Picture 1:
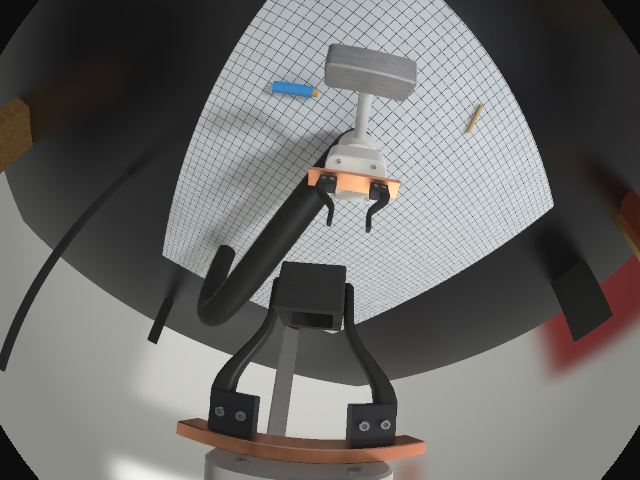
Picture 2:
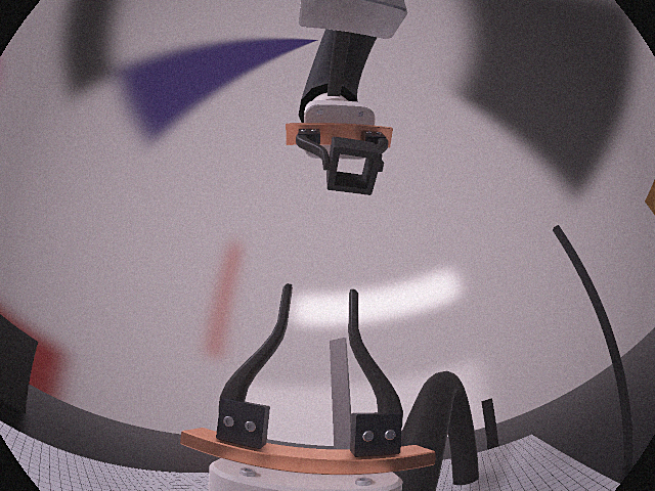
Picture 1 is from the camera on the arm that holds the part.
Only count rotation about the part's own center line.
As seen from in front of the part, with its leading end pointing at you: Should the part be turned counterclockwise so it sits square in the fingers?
yes
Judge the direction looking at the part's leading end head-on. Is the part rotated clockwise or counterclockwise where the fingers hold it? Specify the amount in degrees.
clockwise, 6 degrees
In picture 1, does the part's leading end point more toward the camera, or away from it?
away
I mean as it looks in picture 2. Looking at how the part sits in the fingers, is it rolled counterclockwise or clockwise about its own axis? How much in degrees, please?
clockwise, 6 degrees
